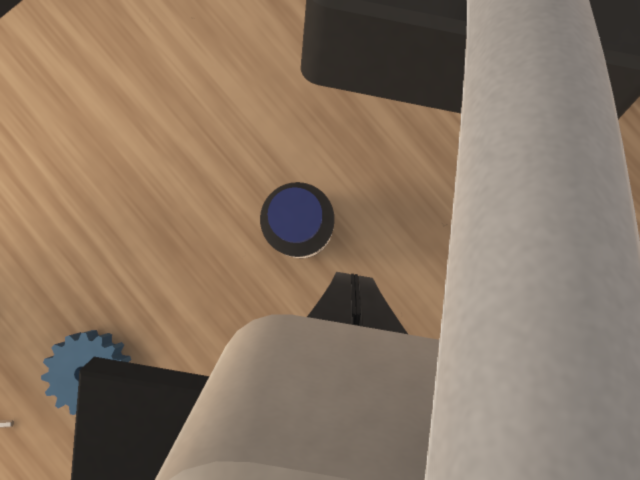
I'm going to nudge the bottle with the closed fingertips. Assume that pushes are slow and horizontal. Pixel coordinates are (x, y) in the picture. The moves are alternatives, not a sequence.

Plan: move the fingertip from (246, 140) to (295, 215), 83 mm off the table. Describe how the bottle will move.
It starts to tip over.

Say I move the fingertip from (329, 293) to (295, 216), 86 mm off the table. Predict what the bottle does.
It starts to tip over.

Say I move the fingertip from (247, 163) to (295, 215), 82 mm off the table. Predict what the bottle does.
It starts to tip over.

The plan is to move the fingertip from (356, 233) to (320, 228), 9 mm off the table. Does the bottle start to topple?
No
